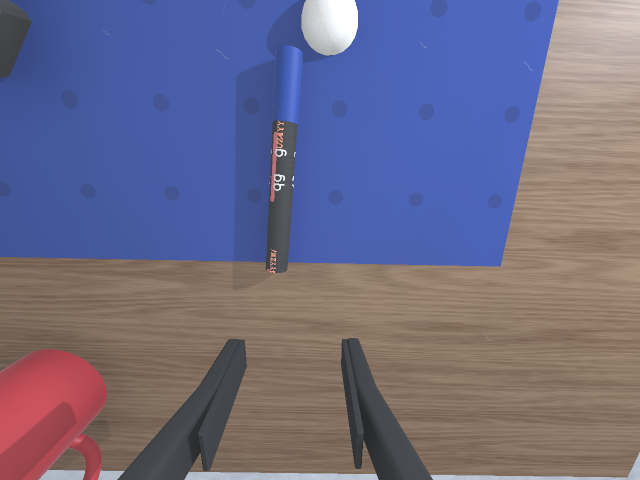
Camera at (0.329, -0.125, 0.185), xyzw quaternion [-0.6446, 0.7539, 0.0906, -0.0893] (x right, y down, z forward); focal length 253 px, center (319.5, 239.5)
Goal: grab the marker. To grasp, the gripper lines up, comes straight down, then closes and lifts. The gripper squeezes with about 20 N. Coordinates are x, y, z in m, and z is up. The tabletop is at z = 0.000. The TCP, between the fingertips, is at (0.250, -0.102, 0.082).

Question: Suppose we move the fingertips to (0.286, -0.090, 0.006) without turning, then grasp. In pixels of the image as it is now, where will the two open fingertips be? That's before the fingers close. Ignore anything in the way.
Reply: (246, 242) and (308, 242)

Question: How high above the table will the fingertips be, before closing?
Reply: 0.006 m

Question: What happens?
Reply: It's held firmly, and lifts cleanly.
